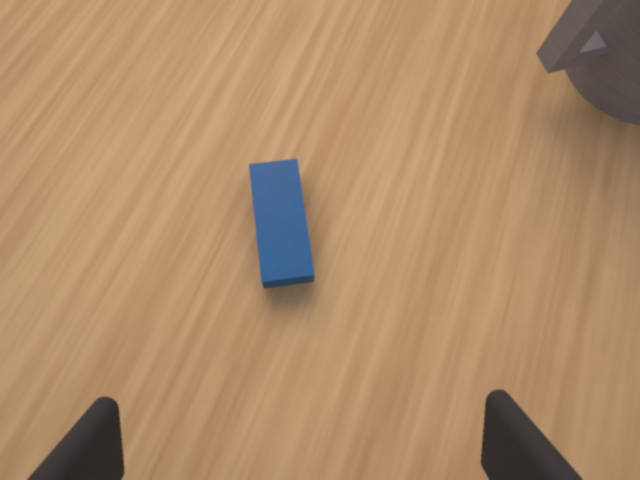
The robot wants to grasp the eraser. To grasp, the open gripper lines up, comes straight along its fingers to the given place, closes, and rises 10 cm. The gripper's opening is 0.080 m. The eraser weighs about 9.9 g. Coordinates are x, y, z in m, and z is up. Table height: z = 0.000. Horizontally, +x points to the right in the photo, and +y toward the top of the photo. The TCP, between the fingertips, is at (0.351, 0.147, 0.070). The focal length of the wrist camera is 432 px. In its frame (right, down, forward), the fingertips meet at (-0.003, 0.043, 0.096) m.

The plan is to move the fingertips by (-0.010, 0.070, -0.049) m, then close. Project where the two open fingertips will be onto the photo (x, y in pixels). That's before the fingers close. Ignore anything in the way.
(175, 224) and (385, 223)

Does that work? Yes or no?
No
